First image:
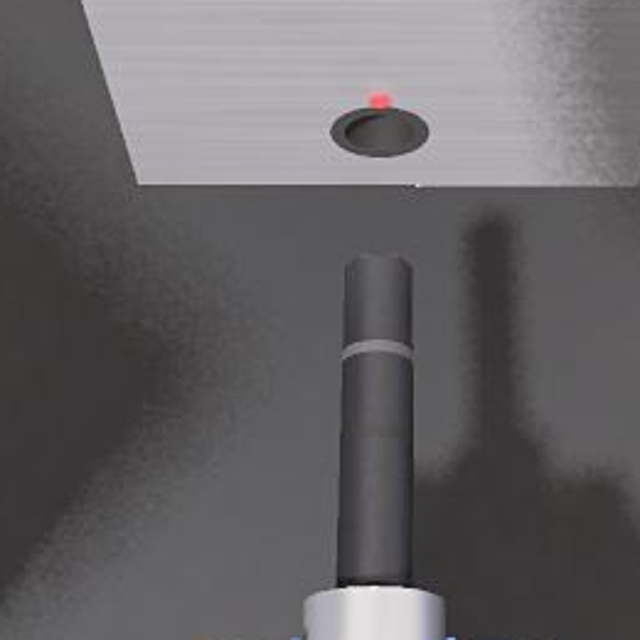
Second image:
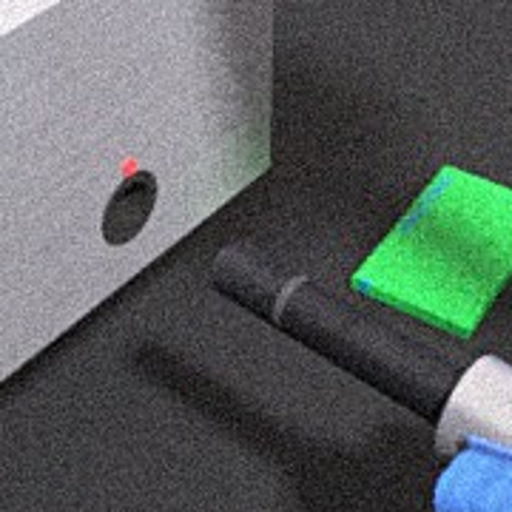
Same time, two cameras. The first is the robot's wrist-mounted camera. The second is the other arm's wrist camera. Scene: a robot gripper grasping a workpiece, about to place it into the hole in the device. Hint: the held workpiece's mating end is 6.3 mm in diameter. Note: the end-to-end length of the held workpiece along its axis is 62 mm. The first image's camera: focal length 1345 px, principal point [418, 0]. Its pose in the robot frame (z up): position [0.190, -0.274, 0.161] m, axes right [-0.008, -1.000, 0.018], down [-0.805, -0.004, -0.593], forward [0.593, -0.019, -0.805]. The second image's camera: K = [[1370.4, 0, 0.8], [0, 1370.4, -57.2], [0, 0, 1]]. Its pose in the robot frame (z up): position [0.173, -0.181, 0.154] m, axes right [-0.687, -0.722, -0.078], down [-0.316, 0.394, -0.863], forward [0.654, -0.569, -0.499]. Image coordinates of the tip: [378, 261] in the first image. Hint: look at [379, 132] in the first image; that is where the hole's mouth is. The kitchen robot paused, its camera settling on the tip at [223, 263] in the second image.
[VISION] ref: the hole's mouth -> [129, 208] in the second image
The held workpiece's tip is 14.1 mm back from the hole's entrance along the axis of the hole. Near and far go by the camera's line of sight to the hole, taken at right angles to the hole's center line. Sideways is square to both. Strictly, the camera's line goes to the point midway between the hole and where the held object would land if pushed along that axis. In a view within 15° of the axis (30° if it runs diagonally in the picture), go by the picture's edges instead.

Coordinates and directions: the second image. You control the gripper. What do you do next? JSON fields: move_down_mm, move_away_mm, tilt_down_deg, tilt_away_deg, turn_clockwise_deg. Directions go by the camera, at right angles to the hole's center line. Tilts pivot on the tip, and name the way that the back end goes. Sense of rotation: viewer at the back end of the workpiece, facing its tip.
{"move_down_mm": 0.0, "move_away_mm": 0.0, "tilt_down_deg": 0, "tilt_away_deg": 0, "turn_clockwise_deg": 0}
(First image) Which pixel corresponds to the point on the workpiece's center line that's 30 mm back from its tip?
[374, 603]
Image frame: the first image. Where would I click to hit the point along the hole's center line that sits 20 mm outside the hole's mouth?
[377, 321]
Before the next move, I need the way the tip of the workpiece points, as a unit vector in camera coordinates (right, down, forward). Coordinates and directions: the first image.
[-0.01, -0.81, 0.59]
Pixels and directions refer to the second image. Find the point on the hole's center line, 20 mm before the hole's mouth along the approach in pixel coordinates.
[266, 288]
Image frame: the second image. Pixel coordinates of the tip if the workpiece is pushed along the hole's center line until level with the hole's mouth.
[130, 208]
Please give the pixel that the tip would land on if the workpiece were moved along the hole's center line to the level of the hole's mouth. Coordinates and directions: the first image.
[380, 132]
